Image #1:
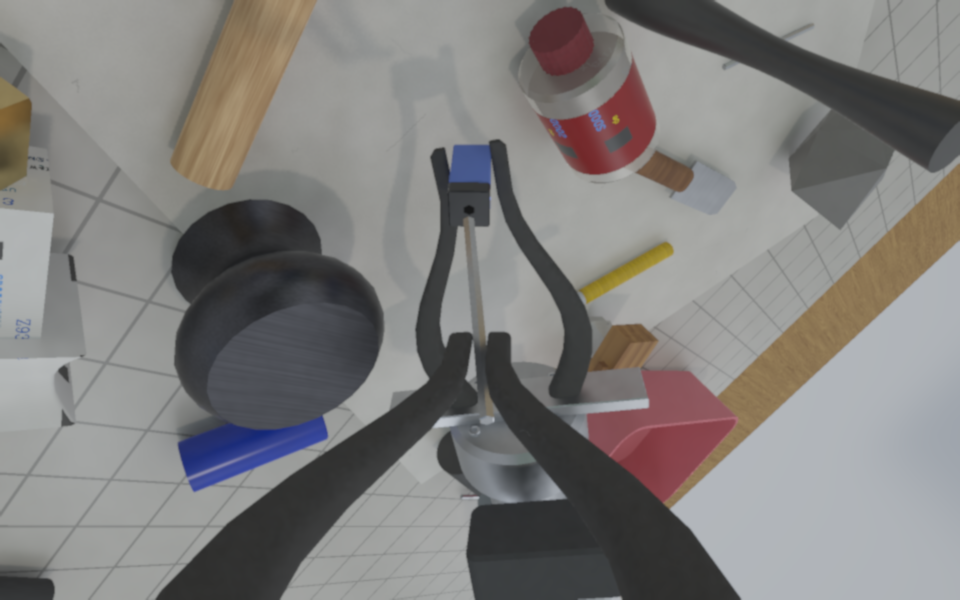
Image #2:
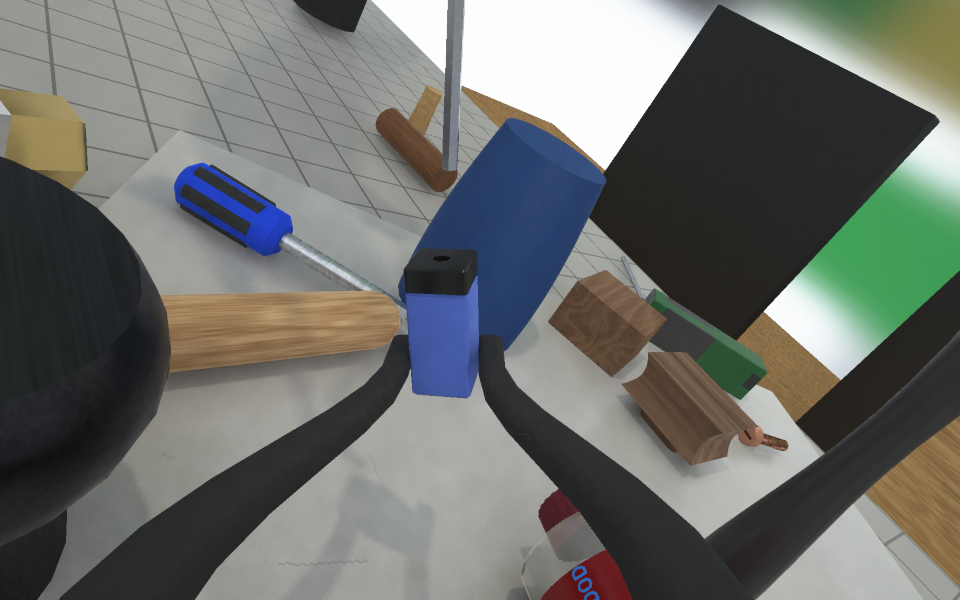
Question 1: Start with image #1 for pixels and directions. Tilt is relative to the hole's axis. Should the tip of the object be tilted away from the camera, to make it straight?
Yes

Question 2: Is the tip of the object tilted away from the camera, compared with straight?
No

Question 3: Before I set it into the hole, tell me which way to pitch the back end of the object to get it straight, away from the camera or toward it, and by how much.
Toward the camera by 4.6°

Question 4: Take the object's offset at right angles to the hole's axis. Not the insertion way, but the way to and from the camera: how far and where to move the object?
8 mm farther from the camera

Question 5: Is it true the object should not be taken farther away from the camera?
No

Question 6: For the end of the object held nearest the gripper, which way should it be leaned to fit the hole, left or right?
left

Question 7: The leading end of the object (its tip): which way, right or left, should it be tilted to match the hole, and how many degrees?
Right, 6.0°
